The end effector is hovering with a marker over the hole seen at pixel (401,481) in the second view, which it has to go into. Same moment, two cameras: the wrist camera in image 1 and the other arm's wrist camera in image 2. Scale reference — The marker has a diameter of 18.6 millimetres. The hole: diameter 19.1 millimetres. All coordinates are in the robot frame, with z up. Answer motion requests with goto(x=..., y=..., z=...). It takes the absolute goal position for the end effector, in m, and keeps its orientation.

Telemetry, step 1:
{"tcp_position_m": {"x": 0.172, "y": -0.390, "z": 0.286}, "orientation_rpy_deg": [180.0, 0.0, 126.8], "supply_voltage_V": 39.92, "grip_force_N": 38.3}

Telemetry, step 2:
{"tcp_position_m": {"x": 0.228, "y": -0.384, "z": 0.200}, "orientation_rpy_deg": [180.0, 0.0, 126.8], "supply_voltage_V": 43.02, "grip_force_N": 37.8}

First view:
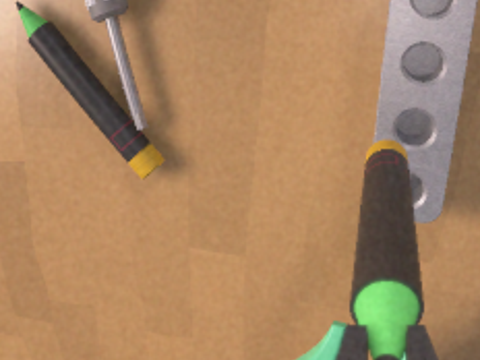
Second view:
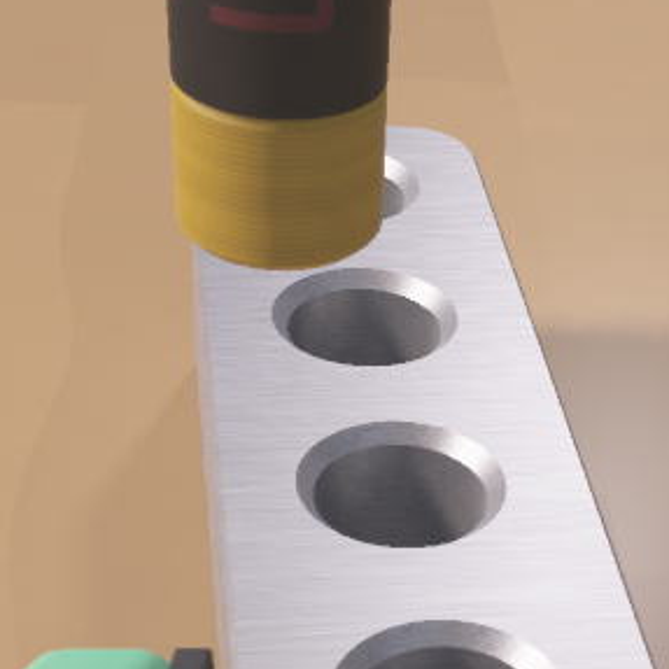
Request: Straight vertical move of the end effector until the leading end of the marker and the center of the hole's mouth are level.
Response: goto(x=0.228, y=-0.384, z=0.166)
